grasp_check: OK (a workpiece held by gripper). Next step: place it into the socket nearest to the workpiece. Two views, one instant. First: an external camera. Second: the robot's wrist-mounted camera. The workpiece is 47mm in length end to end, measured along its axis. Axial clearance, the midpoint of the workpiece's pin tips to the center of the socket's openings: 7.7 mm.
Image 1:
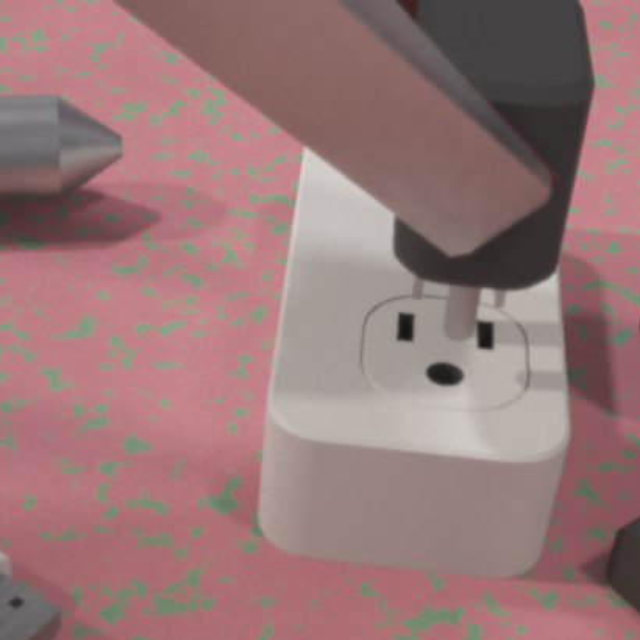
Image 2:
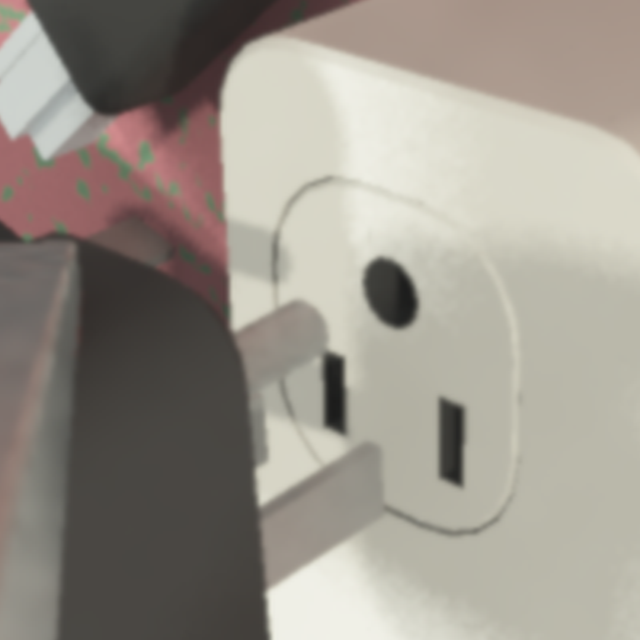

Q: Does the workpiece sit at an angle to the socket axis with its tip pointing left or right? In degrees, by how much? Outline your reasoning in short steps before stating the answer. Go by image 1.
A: Tip at (457, 311)
30 mm back along its center line: (486, 137)
If it were straight, that would be at (487, 141)
The difference has a component of 1.3 px left
At about 7.12 px/mm, that's 1.3 / 7.12 = 0.2 mm
Its back end leans asin(0.2 / 30) = 0° that way
Final answer: 0°
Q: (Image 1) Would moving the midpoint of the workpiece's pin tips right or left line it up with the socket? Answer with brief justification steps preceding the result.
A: Tip at (457, 311), socket at (445, 350)
Gap along the axis ≈ 7.7 mm
Pushed straight in, it lands at (450, 351)
Its miss has a component of 5.5 px right
Scale that way ≈ 6.41 px/mm
Offset = 5.5 / 6.41 = 0.9 mm
Final answer: Left
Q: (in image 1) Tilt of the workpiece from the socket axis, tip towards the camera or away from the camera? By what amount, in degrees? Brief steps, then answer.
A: Tip at (457, 311)
30 mm back along its center line: (486, 137)
If it were straight, that would be at (487, 141)
The difference has a component of 5.0 px away from the camera
At about 3.61 px/mm, that's 5.0 / 3.61 = 1.4 mm
Its back end leans asin(1.4 / 30) = 3° that way, so its tip points towards the camera
Final answer: Towards, 3°
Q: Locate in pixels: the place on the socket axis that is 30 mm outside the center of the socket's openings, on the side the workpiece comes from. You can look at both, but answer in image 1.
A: (473, 188)
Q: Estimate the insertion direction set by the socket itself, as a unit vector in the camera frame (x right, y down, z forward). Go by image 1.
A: [-0.05, 0.74, 0.67]
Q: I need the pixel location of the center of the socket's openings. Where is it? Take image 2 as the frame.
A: (391, 360)
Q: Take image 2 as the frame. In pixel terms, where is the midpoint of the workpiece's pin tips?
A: (315, 392)
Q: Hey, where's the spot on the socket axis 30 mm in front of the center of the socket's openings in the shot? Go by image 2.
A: (106, 510)
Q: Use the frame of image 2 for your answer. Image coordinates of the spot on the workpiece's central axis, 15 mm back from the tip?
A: (174, 475)
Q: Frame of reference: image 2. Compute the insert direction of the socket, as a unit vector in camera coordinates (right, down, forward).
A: [0.70, -0.41, 0.58]
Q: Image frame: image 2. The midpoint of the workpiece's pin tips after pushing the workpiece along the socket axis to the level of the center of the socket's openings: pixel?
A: (383, 357)
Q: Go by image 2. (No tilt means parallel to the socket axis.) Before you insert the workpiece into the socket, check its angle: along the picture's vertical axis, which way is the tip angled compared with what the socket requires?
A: Up
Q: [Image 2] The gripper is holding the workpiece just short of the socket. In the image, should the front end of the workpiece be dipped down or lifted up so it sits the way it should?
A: down
